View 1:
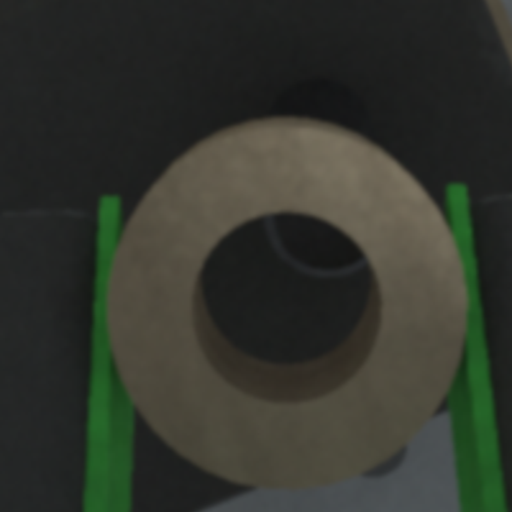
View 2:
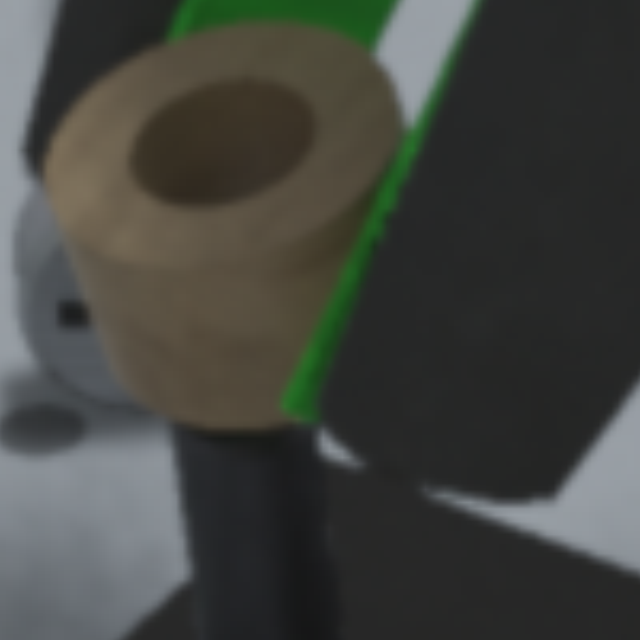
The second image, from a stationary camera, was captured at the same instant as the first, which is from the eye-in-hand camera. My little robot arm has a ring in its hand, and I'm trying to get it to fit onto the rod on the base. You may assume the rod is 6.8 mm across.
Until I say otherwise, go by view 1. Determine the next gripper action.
Swing the ring's tail end 10° farther from the camera, pivoting on its leading end. Move the ring 0.002 m right and 0.001 m closer to the camera. Then guide it straight on.
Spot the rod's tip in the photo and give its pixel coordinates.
(328, 217)
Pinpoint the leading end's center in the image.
(285, 278)
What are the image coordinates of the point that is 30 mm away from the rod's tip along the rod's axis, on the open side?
(353, 435)
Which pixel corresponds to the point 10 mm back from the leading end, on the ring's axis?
(286, 307)
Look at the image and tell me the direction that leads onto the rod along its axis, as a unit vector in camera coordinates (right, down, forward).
[0.00, -0.12, 0.99]
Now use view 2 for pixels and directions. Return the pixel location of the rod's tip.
(241, 406)
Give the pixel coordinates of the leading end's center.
(279, 309)
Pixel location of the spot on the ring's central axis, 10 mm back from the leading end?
(222, 142)
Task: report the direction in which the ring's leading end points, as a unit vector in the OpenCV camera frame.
[0.17, 0.66, 0.73]
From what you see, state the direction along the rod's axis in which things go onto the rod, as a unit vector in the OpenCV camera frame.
[0.03, 0.74, 0.67]
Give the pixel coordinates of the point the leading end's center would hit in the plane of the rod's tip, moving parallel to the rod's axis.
(293, 420)
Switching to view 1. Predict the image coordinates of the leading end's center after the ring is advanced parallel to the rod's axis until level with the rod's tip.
(284, 243)
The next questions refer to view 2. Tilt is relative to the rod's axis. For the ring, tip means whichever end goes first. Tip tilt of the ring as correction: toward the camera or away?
As correction, the tip should be tilted 5° toward the camera.
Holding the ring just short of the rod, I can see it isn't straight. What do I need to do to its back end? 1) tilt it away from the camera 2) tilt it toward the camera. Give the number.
1
